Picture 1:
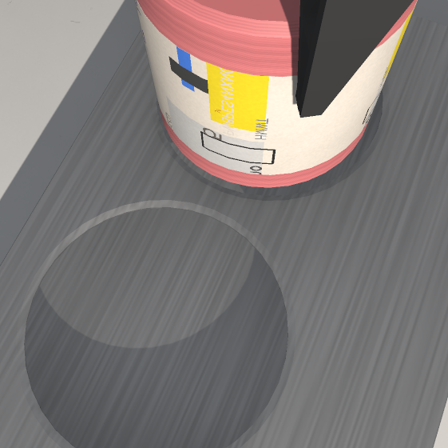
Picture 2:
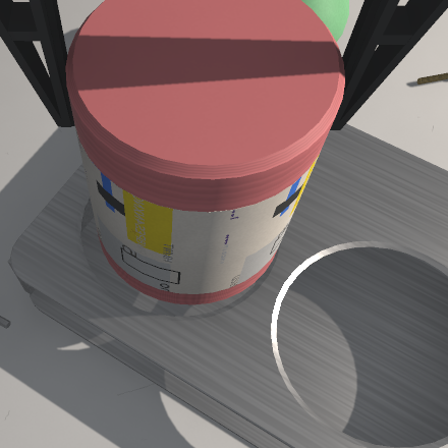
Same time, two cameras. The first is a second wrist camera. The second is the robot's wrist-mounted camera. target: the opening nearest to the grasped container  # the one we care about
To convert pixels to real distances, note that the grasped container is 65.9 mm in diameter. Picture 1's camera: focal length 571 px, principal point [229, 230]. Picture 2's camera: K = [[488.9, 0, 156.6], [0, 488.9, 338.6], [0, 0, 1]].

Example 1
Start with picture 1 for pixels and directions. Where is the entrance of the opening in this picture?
[269, 91]
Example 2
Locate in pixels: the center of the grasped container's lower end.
[264, 94]
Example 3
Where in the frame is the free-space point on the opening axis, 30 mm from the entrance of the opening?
[274, 26]
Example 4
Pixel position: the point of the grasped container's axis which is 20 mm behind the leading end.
[267, 52]
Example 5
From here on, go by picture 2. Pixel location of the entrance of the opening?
[177, 225]
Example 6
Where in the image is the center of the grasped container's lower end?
[188, 224]
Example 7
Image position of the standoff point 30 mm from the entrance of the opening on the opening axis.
[181, 172]
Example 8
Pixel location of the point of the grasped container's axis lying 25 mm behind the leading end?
[193, 179]
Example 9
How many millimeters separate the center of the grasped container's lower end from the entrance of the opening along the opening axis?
4.2 mm
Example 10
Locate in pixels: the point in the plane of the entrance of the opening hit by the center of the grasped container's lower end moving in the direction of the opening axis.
[187, 231]
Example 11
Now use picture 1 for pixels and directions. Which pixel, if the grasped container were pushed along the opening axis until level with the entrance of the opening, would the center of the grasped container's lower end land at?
[264, 101]
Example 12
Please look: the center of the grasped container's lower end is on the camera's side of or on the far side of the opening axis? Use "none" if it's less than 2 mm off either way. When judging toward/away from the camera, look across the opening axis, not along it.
Camera's side
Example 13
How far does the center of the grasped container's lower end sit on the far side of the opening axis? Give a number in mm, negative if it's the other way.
-4.1
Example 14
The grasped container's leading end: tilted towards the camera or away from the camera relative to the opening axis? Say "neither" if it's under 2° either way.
neither
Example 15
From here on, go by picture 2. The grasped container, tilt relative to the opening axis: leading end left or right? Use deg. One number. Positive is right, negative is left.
0
